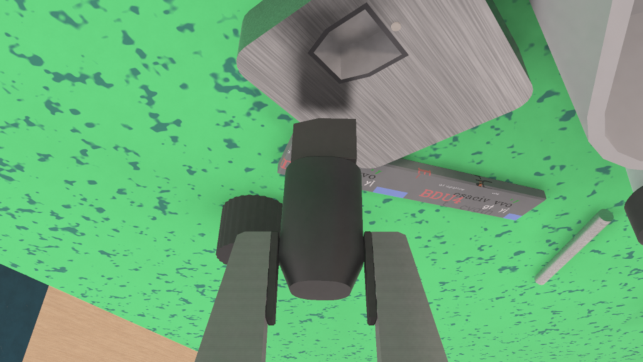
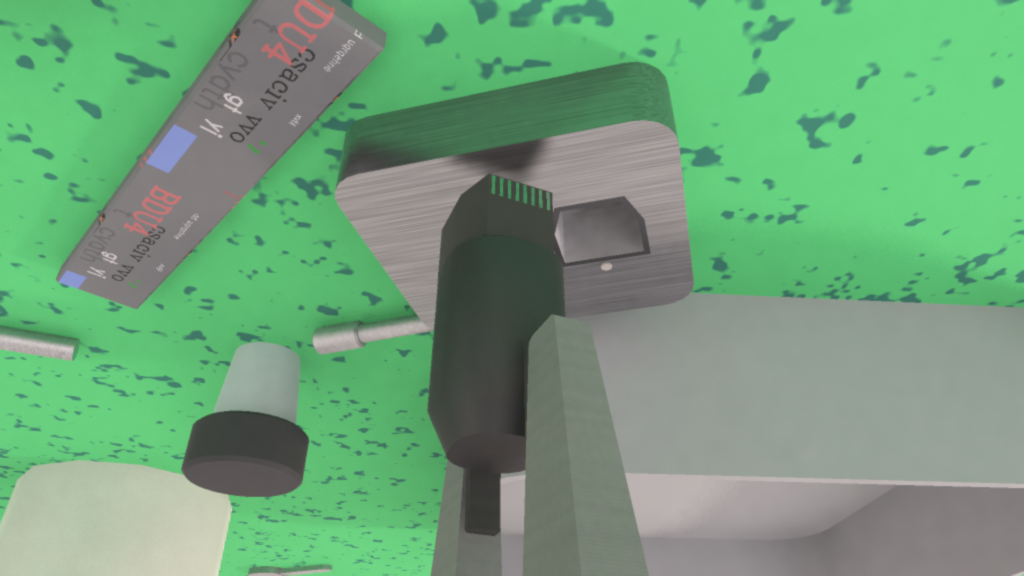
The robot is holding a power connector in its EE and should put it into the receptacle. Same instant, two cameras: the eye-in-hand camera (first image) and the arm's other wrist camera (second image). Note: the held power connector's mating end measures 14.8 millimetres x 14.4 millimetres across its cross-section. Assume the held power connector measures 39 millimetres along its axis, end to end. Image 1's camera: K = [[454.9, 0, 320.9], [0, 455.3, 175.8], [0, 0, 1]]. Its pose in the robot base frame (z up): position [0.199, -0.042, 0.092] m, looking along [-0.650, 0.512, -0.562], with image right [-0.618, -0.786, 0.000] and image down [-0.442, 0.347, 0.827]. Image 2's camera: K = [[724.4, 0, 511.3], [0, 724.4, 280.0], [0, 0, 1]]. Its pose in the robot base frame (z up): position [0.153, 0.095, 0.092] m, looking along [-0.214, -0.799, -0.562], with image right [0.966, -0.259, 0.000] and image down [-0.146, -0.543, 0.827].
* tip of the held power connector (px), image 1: (324, 136)
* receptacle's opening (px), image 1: (355, 50)
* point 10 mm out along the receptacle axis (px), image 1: (357, 82)
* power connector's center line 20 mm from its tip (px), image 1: (322, 207)
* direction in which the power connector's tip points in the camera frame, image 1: [0.02, -0.84, 0.55]
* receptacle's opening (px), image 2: (597, 232)
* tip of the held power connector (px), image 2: (501, 212)
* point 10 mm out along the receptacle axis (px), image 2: (601, 279)
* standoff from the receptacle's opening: 7.2 mm
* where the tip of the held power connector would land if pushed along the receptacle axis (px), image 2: (502, 177)
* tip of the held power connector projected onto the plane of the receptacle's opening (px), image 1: (324, 114)
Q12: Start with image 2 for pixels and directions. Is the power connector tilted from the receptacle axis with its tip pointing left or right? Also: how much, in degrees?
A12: 0°
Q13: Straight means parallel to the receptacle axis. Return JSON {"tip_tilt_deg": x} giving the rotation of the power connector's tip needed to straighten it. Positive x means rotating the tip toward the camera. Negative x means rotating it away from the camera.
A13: {"tip_tilt_deg": 2}
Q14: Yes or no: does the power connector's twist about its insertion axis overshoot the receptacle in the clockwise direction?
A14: Yes
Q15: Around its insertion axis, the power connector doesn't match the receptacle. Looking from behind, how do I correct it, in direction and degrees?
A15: Counter-clockwise by 38°
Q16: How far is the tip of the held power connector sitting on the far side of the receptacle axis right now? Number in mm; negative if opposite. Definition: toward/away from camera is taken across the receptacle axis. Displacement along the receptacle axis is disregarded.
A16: -15.5
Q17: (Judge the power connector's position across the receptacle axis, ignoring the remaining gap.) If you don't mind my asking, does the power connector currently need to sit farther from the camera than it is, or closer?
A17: farther
